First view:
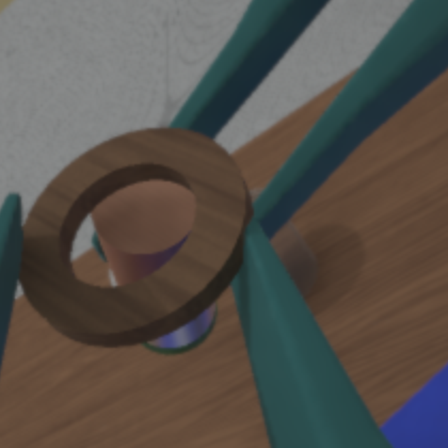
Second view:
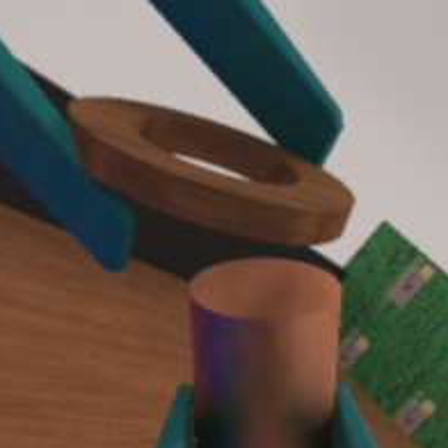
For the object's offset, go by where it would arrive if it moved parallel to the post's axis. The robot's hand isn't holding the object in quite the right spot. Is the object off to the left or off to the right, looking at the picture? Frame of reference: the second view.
It's off to the left.
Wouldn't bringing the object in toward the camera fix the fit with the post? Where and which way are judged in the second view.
Yes
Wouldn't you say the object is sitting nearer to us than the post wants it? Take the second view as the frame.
No
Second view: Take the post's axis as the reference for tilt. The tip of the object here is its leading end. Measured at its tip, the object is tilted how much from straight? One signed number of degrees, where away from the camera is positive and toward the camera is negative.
-3°
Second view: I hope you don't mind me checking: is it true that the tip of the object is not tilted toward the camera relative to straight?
No
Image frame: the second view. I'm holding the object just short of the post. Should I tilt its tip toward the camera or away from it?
Away from the camera.
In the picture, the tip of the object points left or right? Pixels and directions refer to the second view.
left
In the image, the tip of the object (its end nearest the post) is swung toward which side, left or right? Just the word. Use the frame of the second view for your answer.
left
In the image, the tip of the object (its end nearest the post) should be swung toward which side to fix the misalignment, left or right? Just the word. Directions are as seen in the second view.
right
